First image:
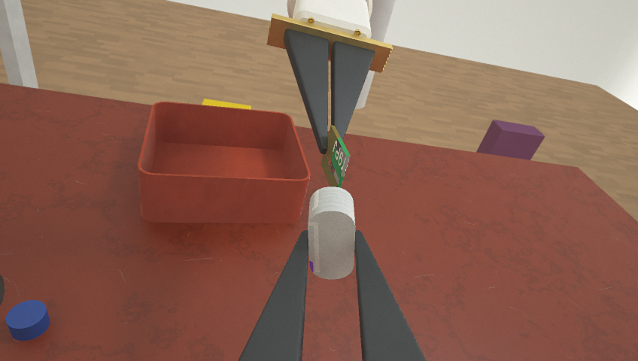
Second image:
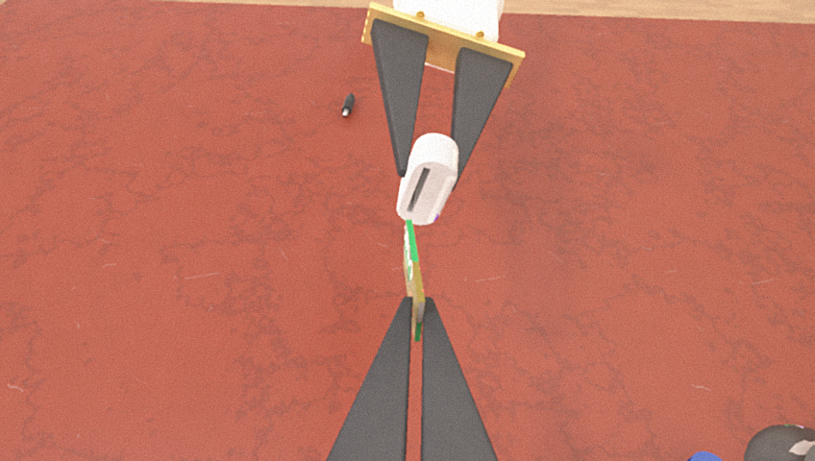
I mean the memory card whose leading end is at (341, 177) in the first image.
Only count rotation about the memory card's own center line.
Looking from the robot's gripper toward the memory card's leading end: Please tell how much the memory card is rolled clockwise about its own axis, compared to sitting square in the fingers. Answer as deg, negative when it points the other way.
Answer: +2
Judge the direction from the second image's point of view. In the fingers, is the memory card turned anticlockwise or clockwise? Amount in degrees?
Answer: 2° clockwise
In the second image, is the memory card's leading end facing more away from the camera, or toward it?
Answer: away
